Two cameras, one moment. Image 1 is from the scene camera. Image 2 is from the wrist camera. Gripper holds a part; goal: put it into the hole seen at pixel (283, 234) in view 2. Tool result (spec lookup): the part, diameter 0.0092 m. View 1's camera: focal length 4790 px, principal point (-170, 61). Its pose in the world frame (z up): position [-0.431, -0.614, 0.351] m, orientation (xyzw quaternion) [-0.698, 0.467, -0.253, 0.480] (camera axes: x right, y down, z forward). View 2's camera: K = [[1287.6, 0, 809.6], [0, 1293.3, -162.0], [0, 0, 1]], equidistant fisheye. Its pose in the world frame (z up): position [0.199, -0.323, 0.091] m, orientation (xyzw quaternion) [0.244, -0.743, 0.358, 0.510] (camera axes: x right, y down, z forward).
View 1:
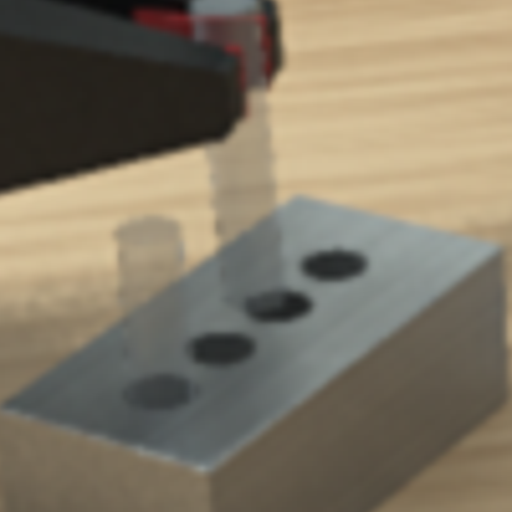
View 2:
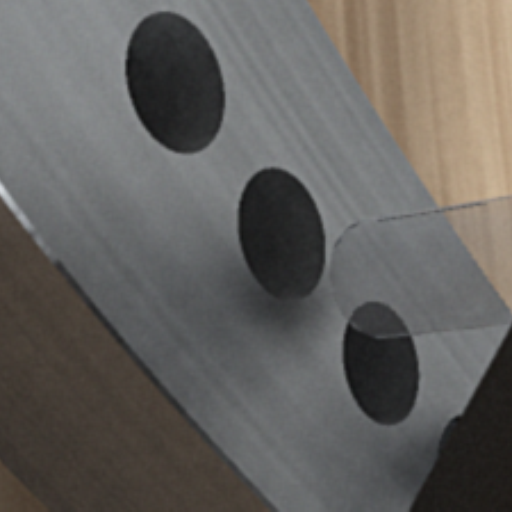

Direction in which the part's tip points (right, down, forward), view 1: [0.13, 0.91, 0.39]
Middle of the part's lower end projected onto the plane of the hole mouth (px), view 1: (257, 323)

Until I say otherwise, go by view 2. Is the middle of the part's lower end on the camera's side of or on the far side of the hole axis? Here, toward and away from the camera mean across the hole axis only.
Far side

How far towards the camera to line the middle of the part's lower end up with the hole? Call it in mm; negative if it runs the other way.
3.9
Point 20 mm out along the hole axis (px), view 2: (502, 192)
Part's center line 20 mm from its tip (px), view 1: (242, 173)
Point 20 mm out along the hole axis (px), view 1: (270, 182)
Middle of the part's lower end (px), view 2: (364, 279)
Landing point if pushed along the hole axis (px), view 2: (325, 285)
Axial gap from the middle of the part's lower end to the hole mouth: 4.0 mm
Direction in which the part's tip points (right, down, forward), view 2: [-0.93, 0.26, 0.26]
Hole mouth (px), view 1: (278, 306)
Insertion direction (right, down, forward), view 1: [0.10, 0.91, 0.41]
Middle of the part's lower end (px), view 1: (255, 299)
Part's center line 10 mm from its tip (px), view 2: (470, 265)

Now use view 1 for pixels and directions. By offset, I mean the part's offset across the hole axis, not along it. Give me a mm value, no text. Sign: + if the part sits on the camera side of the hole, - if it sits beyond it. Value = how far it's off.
4.9
